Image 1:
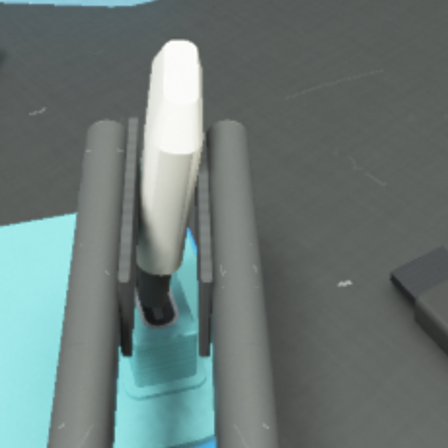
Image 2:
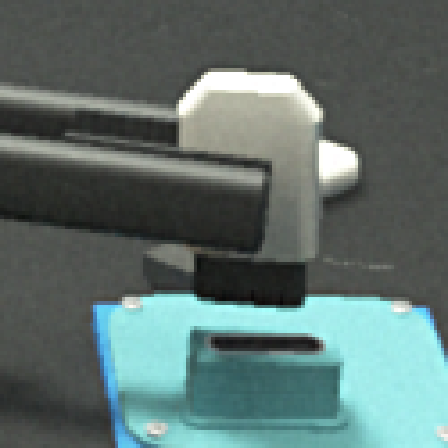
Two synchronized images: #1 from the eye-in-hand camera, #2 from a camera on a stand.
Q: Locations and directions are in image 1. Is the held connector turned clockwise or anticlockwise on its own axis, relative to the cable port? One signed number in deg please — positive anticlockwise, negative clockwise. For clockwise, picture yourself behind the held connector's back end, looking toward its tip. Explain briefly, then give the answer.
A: Across its tip, its midline runs from (139, 263) to (168, 265)
Matched to the cable port, that would run from (139, 265) to (167, 262)
So it's rolled about 15° clockwise
So: -15
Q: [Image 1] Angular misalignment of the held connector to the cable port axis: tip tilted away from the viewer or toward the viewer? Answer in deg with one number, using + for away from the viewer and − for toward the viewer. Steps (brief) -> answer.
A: Tip at (153, 264)
30 mm back along its center line: (169, 149)
If it were straight, that would be at (152, 140)
The difference has a component of 8.1 px toward the viewer
At about 3.72 px/mm, that's 8.1 / 3.72 = 2.2 mm
Its back end leans asin(2.2 / 30) = 4° that way, so its tip points away from the viewer
So: 4
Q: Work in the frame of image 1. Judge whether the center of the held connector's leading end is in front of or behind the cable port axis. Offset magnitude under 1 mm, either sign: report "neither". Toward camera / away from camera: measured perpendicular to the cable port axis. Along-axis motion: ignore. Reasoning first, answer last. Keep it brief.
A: Image 1: tip at (153, 264), cable port at (149, 284)
Image 2: tip at (249, 299), cable port at (265, 343)
Let g be the gap along the axis, d the offset away from image 1's camera, and s the offset to the right in image 1
s ≈ 0.8 mm
In image 1 it looks 3.7 mm out along the axis: 0.68 g + 0.74 d = 3.7
In image 2 it looks -3.8 mm across the axis (right is positive): 1.0 d - 0.03 s = -3.8
Solving: g = 9.6 mm, d = -3.8 mm
So: In front
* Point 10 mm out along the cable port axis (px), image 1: (149, 248)
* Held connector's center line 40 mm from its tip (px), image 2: (249, 116)
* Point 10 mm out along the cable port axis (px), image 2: (270, 297)
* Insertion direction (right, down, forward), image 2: [0.00, 0.89, 0.45]
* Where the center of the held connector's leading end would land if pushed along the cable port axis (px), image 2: (245, 343)
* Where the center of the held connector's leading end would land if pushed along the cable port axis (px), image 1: (154, 299)
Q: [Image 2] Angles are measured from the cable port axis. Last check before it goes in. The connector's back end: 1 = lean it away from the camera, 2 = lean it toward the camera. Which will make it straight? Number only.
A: 1
